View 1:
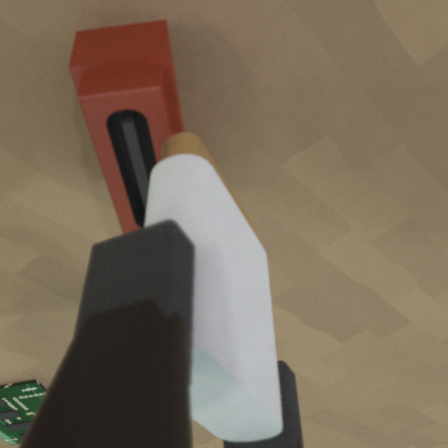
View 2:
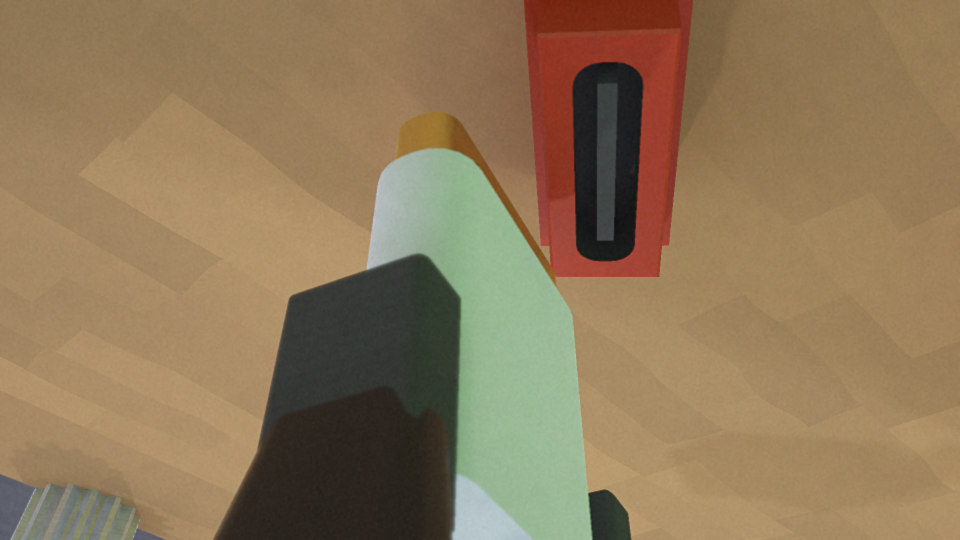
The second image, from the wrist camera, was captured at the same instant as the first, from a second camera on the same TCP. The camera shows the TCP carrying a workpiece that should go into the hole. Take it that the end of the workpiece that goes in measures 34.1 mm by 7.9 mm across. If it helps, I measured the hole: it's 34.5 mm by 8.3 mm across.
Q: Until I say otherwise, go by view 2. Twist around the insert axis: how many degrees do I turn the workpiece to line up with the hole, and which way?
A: 20.1°, clockwise

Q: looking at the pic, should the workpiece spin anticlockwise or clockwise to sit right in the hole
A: clockwise

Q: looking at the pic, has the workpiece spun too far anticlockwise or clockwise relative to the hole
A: anticlockwise

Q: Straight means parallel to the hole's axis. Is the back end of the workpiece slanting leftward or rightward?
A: It slants rightward.

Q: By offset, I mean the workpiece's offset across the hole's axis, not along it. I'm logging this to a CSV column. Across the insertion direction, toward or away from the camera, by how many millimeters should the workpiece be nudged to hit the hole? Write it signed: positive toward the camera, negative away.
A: 0.7

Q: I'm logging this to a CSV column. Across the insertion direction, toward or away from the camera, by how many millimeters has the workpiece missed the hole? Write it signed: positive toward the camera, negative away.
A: -0.7

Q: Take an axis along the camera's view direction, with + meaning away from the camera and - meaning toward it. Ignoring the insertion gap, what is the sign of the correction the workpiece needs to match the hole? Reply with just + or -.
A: -

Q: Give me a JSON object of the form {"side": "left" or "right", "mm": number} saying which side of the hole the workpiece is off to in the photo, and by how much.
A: {"side": "left", "mm": 15.4}

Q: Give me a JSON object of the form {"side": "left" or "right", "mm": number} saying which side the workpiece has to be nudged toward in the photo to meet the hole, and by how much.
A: {"side": "right", "mm": 15.4}
